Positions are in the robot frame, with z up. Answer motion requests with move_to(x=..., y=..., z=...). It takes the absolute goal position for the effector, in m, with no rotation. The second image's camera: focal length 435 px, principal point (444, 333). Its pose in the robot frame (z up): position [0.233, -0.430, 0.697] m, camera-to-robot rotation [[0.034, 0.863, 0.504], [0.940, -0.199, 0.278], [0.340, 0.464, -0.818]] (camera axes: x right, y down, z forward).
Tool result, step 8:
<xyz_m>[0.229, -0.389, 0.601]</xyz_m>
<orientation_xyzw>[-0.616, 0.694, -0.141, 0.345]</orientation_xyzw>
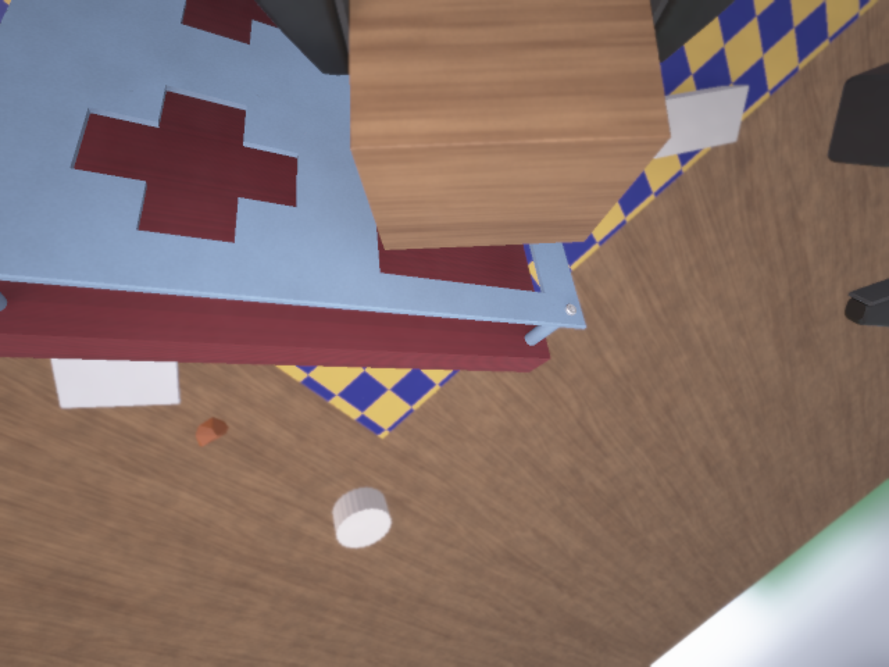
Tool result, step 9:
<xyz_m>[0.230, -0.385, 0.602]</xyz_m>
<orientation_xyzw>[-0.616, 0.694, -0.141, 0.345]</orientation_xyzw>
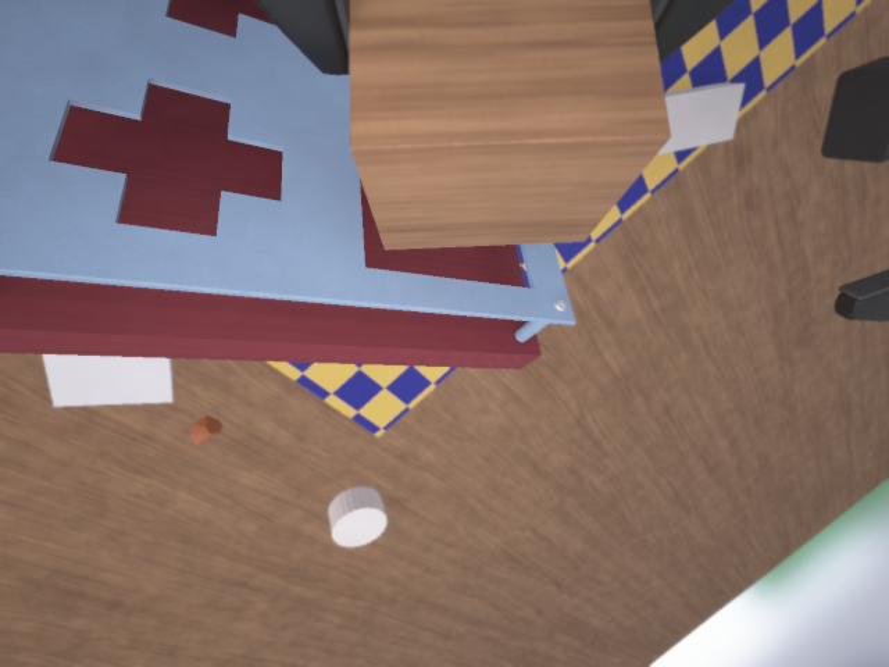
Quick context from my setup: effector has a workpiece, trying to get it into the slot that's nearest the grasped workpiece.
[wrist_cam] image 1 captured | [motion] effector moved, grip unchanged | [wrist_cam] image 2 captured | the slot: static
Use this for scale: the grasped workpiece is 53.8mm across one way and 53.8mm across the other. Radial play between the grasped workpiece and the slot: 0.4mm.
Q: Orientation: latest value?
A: [-0.616, 0.694, -0.141, 0.345]
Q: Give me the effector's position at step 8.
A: [0.229, -0.389, 0.601]
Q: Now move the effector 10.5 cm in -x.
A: move_to(x=0.125, y=-0.385, z=0.602)
